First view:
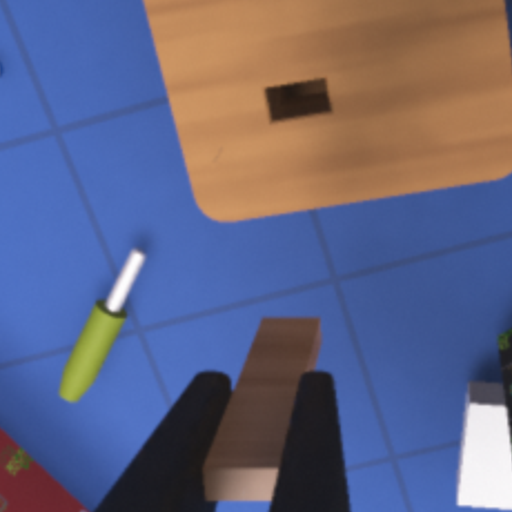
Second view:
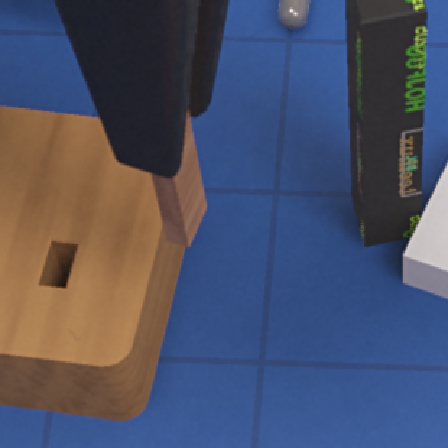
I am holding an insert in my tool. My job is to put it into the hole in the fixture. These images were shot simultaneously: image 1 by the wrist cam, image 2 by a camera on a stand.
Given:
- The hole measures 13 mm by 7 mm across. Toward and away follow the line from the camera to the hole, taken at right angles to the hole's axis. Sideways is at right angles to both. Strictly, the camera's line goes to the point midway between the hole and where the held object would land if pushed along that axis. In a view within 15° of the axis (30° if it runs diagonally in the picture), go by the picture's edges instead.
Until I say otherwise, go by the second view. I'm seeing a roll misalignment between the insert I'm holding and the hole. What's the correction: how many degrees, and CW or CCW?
9° CCW

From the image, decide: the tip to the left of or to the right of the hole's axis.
right

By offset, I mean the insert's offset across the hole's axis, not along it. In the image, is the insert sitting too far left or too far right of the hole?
Right

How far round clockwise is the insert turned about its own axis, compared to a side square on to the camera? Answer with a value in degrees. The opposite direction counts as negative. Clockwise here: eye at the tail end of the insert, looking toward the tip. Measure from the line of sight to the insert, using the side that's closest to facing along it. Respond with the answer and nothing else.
31

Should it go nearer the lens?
No

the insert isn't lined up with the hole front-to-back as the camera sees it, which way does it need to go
back, away from the camera
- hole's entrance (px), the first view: (298, 100)
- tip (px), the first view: (292, 330)
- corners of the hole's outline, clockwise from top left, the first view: (264, 88), (324, 78), (331, 111), (271, 121)
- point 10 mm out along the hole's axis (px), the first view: (292, 109)
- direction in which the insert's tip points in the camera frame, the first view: [0.01, -0.42, 0.91]
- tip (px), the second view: (187, 224)
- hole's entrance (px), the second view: (58, 263)
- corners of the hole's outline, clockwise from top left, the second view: (50, 239), (77, 243), (65, 287), (38, 283)
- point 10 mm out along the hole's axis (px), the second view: (50, 242)
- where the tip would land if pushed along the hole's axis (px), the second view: (202, 300)
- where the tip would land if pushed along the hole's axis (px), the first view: (310, 272)
